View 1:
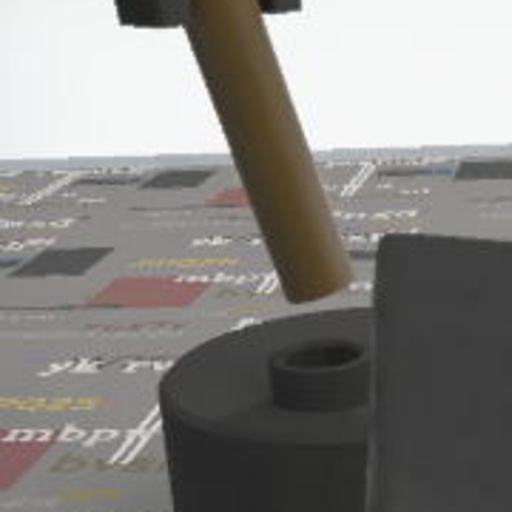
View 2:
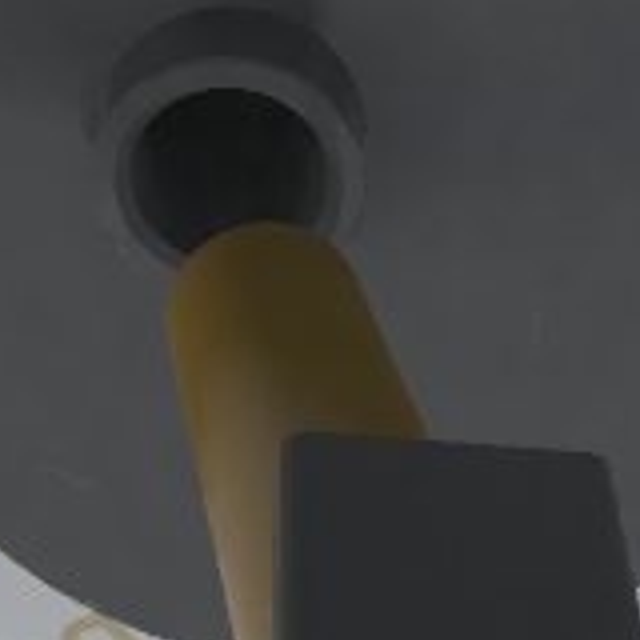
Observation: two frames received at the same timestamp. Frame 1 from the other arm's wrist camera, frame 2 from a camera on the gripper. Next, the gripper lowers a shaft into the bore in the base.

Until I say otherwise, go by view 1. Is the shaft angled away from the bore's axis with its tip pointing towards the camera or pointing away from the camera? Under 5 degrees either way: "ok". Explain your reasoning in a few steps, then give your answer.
If it were straight, the shaft would be seen about 74° from end-on
It's seen about 74° from end-on
Its back end leans 74 - 74 = 0°
Answer: ok
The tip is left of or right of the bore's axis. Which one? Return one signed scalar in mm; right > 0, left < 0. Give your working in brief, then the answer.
Tip at [320, 287], bore at [321, 353]
Gap along the axis ≈ 14.1 mm
Pushed straight in, it lands at [326, 345]
Its miss has a component of 5.8 px right
Scale that way ≈ 4.31 px/mm
Offset = 5.8 / 4.31 = 1.3 mm
Answer: 1.3
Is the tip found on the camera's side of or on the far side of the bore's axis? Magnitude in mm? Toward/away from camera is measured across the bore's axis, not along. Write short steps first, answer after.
View 1: tip at [320, 287], bore at [321, 353]
View 2: tip at [265, 317], bore at [229, 186]
Let g be the gap along the axis, d the offset away from view 1's camera, and s the offset to the right in view 1
s ≈ 1.4 mm
In view 1 it looks 15.2 mm out along the axis: 0.95 g + 0.31 d = 15.2
In view 2 it looks 3.8 mm across the axis (right is positive): 0.82 d - 0.57 s = 3.8
Solving: g = 14.2 mm, d = 5.6 mm
Answer: far side, 5.6 mm
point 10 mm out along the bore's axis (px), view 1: [317, 312]
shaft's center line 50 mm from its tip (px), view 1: [244, 79]
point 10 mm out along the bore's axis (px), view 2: [225, 245]
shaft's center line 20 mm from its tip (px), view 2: [296, 410]
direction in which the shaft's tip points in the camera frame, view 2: [-0.17, -0.48, 0.86]
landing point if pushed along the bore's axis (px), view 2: [268, 231]
